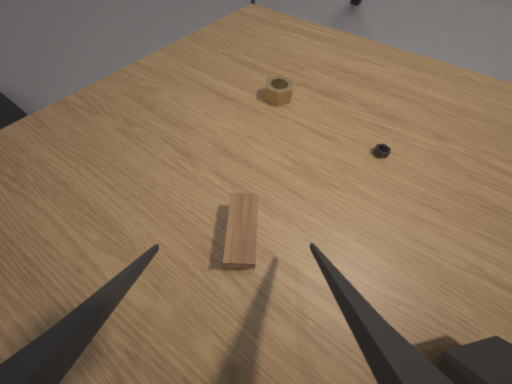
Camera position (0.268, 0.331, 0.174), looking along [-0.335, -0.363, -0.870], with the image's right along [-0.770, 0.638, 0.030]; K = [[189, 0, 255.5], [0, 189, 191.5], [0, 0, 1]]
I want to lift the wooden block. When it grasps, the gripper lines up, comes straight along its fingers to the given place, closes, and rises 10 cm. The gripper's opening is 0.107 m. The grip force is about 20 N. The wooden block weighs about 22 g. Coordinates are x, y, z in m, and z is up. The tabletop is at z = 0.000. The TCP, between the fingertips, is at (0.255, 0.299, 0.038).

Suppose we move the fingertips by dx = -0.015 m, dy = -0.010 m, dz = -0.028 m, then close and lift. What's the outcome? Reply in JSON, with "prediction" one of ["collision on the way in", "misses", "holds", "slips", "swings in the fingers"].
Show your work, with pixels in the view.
Open fingertips: (183, 234) and (304, 234)
Their height above the table: 0.010 m
Way in: clear.
The fingers overlap it by 0.024 m from their tips.
Width at the pads: 0.024 m
Once gripped, the pads press on it head-on.
Weight: about 22 g
Center of mass: (242, 229)
The pads can hold that.
Answer: {"prediction": "holds"}
